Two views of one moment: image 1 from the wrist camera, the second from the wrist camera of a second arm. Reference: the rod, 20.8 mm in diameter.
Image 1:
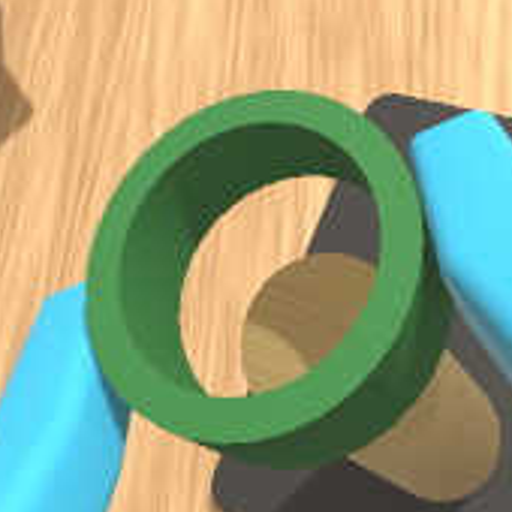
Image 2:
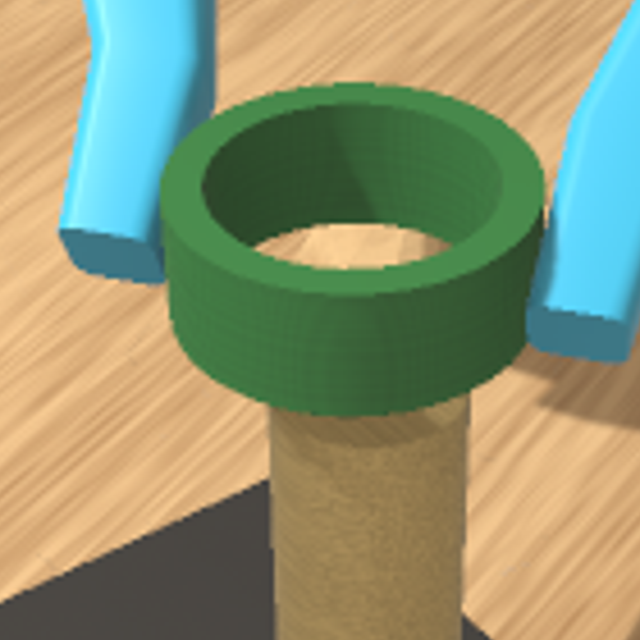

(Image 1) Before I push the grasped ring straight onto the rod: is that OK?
Yes. It's lined up and straight, so push it straight on.
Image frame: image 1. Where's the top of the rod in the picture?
(320, 336)
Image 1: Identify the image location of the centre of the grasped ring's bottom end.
(293, 293)
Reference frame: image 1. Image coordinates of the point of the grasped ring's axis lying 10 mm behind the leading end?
(258, 262)
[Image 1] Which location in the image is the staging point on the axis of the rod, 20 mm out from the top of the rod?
(253, 281)
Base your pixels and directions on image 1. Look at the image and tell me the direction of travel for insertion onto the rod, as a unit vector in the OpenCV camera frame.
[0.38, 0.51, 0.77]
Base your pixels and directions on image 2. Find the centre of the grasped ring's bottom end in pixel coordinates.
(353, 304)
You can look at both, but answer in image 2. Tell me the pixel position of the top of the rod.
(368, 382)
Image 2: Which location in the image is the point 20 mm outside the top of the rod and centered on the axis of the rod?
(368, 215)
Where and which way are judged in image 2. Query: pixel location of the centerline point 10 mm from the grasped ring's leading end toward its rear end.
(352, 217)
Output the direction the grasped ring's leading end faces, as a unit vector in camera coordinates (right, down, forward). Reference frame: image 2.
[0.01, 0.73, 0.68]
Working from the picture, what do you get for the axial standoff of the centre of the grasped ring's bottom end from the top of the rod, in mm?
10.5 mm
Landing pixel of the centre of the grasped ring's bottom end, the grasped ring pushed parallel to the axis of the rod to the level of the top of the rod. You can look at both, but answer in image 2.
(354, 389)
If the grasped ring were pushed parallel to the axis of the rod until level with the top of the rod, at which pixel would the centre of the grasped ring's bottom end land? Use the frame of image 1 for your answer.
(325, 321)
